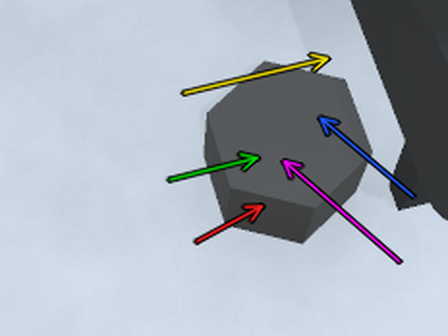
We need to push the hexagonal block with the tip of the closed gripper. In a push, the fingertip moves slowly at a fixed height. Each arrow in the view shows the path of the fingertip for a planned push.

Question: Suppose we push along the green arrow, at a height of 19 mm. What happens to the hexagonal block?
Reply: It slides along with almost no turn.
